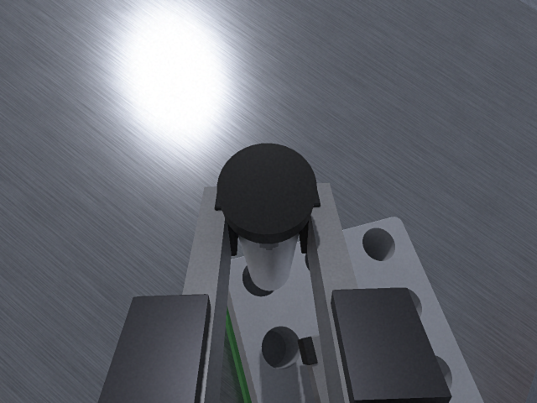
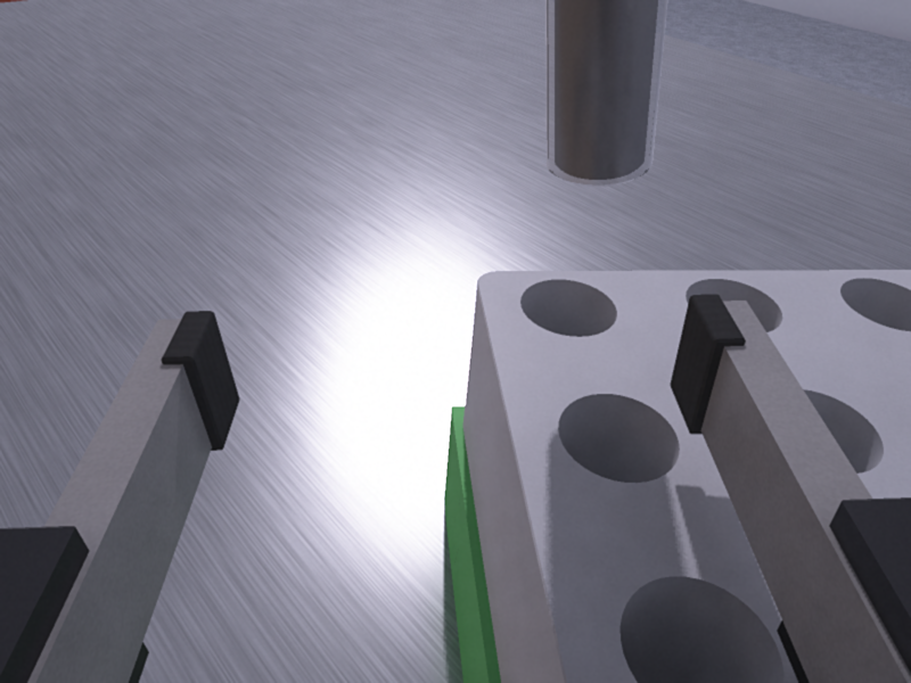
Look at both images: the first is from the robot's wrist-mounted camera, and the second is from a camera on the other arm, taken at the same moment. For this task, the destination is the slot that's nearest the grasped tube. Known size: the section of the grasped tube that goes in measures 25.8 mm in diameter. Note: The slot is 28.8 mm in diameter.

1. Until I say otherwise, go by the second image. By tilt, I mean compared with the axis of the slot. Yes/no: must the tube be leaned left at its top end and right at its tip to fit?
no
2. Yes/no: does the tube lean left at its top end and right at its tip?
yes
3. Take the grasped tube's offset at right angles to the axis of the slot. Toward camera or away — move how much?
4.5 mm away from the camera.
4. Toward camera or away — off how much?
4.5 mm toward the camera.
